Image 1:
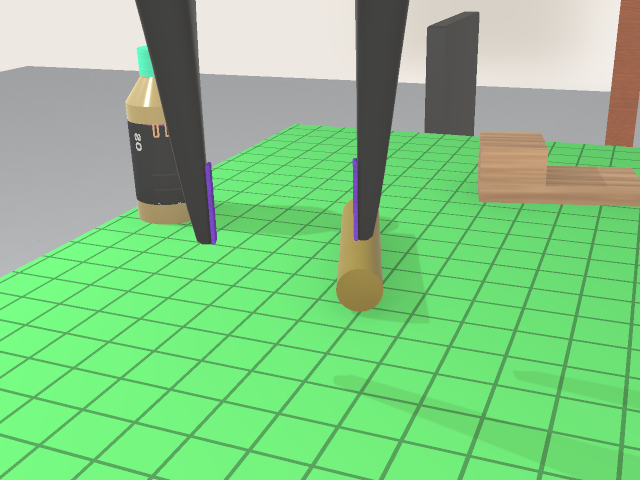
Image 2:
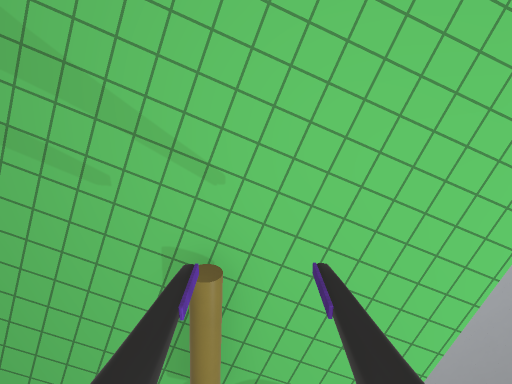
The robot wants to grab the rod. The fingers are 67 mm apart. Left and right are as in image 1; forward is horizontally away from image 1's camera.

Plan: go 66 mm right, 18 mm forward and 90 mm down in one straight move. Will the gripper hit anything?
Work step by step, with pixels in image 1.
Path of the gripper's tip: (285, 240) to (413, 377)
Height above the table: 55 mm to -36 mm
After 69 mm, a finger hits the table at (299, 332).
Answer: Yes
